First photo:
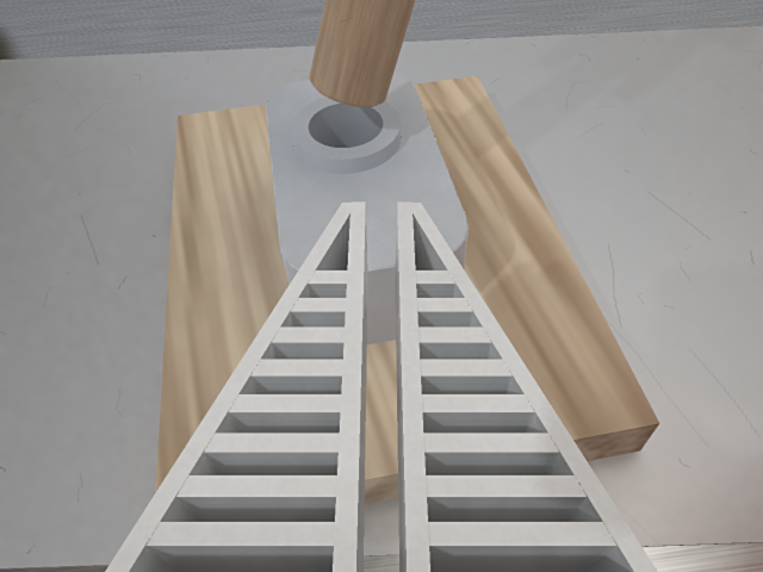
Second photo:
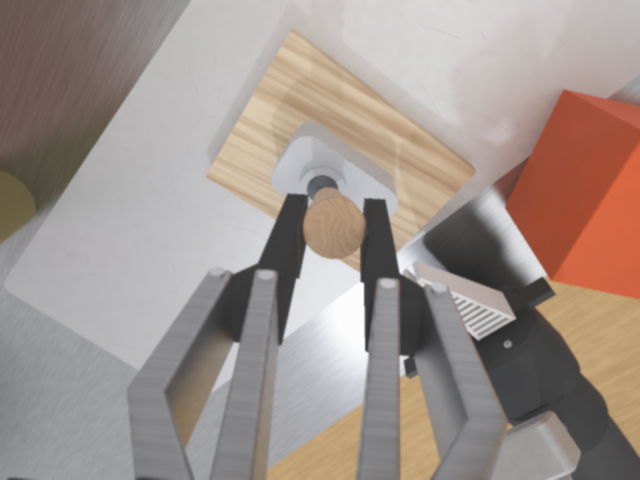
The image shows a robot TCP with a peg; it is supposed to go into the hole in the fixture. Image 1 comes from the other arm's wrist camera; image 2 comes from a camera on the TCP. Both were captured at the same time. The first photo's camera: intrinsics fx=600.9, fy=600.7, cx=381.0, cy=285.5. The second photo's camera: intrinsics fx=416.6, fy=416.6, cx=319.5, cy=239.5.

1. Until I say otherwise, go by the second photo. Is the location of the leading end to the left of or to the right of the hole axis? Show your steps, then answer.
Leading end at x=328, y=203, hole at x=322, y=189
Gap along the axis ≈ 13.2 mm
Pushed straight in, it lands at x=329, y=193
Its miss has a component of 7.9 px to the right
Scale that way ≈ 1.6 px/mm
Offset = 7.9 / 1.6 = 4.9 mm
So: Right
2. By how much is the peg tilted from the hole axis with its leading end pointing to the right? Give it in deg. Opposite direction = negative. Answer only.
-2
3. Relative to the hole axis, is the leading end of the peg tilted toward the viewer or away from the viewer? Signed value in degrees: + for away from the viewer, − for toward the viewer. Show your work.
Leading end at x=328, y=203
50 mm back along its center line: x=331, y=214
If it were straight, that would be at x=322, y=248
The difference has a component of 31.6 px toward the viewer
At about 1.75 px/mm, that's 31.6 / 1.75 = 18.1 mm
Its back end leans asin(18.1 / 50) = 21° that way, so its leading end points away from the viewer
So: 21
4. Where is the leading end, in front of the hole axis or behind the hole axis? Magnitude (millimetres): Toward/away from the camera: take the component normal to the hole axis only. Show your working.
The second photo: leading end at x=328, y=203, hole at x=322, y=189
The first photo: leading end at x=347, y=91, hole at x=345, y=124
Let g be the gap along the axis, d the offset away from the second photo's camera, and s the offset to the right in the second photo
s ≈ 4.9 mm
In the second photo it looks 7.1 mm out along the axis: 0.43 g + 0.9 d - 0.02 s = 7.1
In the first photo it looks 7.8 mm out along the axis: 0.82 g - 0.3 d - 0.49 s = 7.8
Solving: g = 13.1 mm, d = 1.7 mm
So: Behind, 1.7 mm
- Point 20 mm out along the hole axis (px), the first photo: x=339, y=54
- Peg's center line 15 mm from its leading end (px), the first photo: x=362, y=29
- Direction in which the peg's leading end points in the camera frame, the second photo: [0.00, -0.19, 0.98]
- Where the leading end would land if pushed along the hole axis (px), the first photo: x=351, y=135
